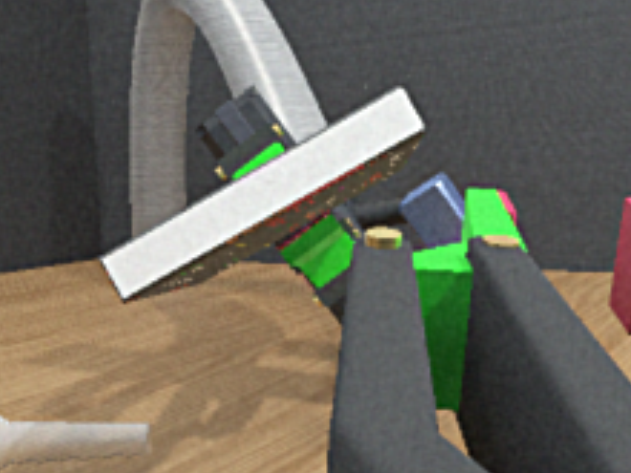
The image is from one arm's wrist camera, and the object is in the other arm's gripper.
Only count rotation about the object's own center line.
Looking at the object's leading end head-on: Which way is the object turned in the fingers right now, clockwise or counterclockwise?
Clockwise
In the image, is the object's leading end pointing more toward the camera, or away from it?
Toward
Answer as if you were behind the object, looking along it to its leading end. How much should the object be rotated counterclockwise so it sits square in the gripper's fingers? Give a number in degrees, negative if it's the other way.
-8
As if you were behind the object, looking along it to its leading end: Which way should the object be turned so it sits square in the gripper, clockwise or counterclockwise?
Clockwise
